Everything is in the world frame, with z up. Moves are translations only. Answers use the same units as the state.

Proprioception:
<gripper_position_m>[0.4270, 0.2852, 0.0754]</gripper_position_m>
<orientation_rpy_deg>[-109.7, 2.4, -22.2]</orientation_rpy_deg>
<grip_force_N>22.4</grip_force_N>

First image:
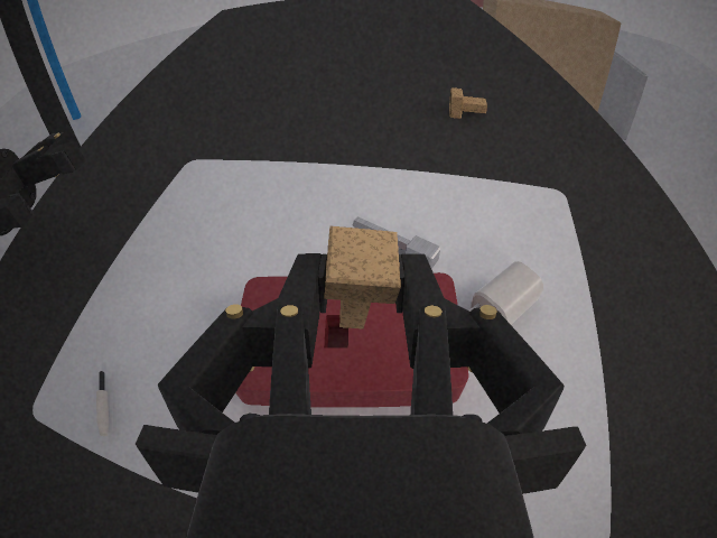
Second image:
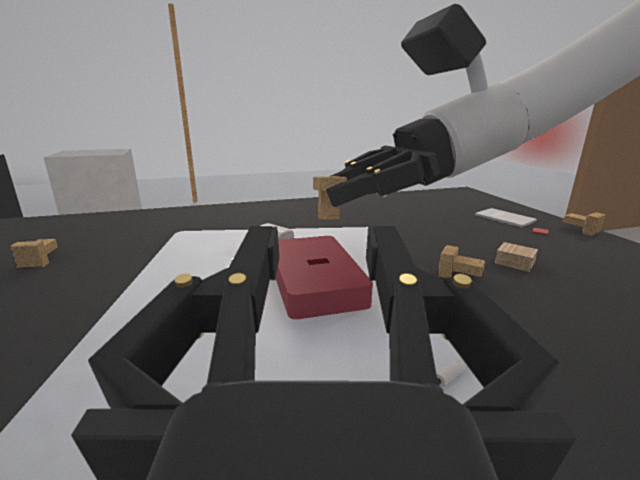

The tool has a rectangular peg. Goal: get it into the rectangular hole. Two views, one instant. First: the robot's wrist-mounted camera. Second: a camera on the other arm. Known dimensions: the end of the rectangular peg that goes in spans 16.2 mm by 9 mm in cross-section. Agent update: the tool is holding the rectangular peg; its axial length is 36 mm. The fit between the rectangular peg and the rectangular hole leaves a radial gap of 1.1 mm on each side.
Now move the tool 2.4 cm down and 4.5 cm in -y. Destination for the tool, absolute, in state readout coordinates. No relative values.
[0.4270, 0.2402, 0.0514]
